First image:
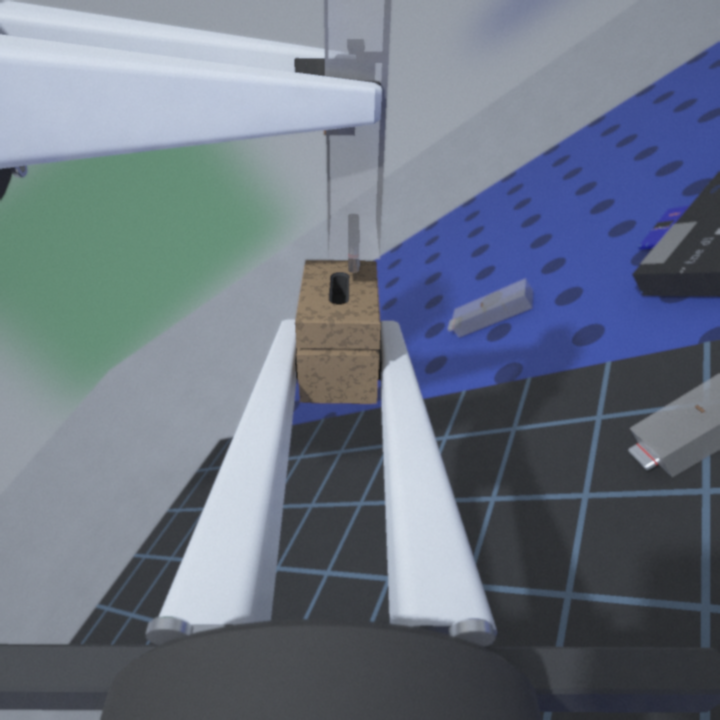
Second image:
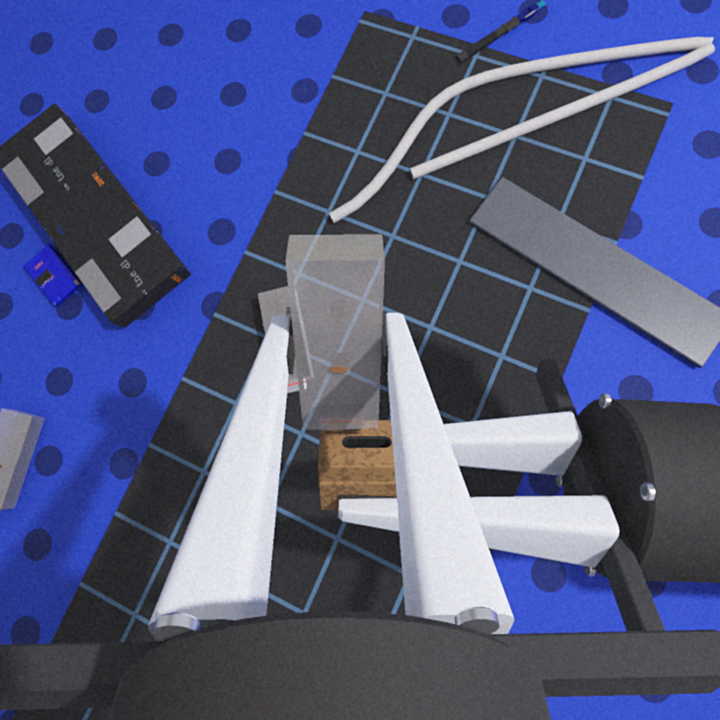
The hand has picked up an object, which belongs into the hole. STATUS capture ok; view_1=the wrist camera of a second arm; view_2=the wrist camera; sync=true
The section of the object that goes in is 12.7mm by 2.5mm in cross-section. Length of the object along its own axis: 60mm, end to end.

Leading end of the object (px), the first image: (353, 260)
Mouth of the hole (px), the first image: (339, 287)
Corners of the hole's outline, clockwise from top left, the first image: (333, 273), (347, 273), (346, 303), (330, 303)
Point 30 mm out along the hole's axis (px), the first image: (338, 149)
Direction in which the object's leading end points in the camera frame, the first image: [-0.02, 0.79, 0.61]
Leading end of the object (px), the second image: (341, 427)
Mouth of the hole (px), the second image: (366, 442)
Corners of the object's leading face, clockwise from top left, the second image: (321, 424), (361, 424), (361, 430), (320, 431)
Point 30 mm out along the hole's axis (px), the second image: (368, 367)
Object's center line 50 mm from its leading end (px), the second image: (336, 286)
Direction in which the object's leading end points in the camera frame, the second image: [0.00, 0.74, 0.67]
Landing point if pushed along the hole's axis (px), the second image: (341, 434)
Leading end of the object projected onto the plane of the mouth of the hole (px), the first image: (353, 271)
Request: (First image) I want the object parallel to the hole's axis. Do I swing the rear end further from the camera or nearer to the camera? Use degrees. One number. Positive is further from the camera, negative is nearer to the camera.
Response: 0
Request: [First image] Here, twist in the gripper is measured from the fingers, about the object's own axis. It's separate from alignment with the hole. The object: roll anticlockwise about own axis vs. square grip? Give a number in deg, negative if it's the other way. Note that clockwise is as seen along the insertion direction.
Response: 0
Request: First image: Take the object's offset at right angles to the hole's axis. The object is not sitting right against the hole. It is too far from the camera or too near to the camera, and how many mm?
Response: Too far from the camera, by 7.4 mm.
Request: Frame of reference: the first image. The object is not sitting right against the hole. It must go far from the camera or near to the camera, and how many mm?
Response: Near to the camera, by 7.4 mm.
